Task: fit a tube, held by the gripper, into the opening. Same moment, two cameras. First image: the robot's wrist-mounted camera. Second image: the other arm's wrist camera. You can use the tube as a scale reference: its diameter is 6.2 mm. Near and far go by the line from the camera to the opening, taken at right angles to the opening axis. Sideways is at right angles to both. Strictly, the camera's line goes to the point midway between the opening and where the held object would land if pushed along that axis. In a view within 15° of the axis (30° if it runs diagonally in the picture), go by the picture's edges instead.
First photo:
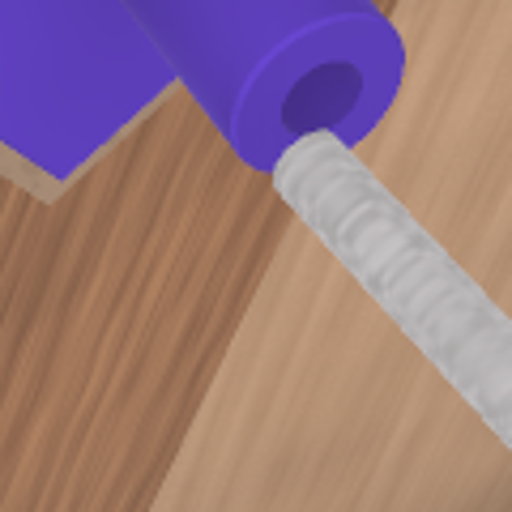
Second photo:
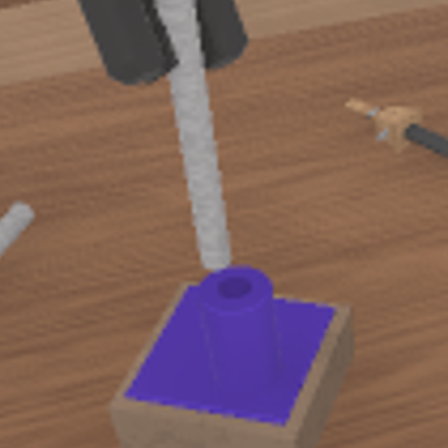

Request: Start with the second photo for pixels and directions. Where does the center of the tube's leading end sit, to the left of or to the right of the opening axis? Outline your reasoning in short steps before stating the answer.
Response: Tip at [216, 260], opening at [234, 288]
Gap along the axis ≈ 5.0 mm
Pushed straight in, it lands at [220, 279]
Its miss has a component of 12.7 px left
Scale that way ≈ 4.78 px/mm
Offset = 12.7 / 4.78 = 2.7 mm
Final answer: Left

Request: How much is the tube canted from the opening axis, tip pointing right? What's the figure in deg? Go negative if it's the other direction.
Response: -1

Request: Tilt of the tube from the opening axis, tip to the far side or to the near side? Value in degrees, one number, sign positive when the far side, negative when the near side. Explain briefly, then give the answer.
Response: If it were straight, the tube would be seen about 54° from end-on
It's seen about 48° from end-on
Its tail end leans 54 - 48 = 6° to the near side, so its tip points to the far side
Final answer: 6

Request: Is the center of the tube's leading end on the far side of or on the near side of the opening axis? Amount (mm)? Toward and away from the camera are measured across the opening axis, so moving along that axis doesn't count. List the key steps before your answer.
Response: The second photo: tip at [216, 260], opening at [234, 288]
The first photo: tip at [305, 162], opening at [322, 99]
Let g be the gap along the axis, d the offset away from the second photo's camera, and s the offset to the right in the second photo
s ≈ -2.7 mm
In the second photo it looks 6.1 mm out along the axis: 0.79 g + 0.61 d = 6.1
In the first photo it looks 2.9 mm out along the axis: 0.79 g - 0.53 d - 0.3 s = 2.9
Solving: g = 5.0 mm, d = 3.5 mm
Final answer: Far side, 3.5 mm
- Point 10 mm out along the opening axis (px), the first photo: [390, 181]
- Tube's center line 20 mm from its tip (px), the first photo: [470, 340]
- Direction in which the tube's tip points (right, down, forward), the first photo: [-0.63, -0.67, 0.39]
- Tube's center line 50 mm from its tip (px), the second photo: [179, 29]
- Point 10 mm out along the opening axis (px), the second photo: [227, 248]
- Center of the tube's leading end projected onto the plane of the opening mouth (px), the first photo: [273, 121]
